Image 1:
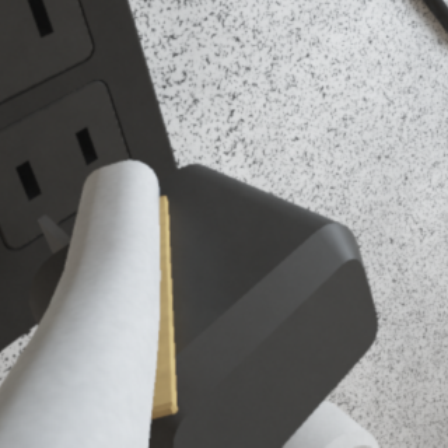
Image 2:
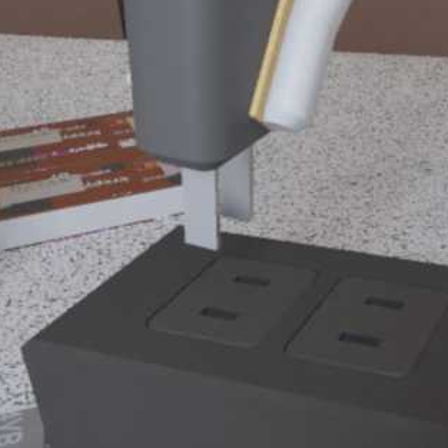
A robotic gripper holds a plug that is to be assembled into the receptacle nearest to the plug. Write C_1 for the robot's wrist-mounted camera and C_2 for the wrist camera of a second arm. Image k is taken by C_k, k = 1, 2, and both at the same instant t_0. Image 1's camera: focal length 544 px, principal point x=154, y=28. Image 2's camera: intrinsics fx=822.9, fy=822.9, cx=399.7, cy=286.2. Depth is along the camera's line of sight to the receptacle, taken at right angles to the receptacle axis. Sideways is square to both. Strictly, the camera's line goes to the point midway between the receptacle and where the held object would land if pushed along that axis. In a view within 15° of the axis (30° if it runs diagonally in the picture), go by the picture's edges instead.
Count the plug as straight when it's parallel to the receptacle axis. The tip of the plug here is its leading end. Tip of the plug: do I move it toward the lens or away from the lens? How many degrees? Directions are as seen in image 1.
Toward the lens, 6°

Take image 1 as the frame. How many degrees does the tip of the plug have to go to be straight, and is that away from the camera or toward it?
6°, toward the camera

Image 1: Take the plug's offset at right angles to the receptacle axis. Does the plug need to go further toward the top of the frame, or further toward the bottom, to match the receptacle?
Further toward the top

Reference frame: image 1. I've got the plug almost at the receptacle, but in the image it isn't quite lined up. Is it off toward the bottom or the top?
bottom
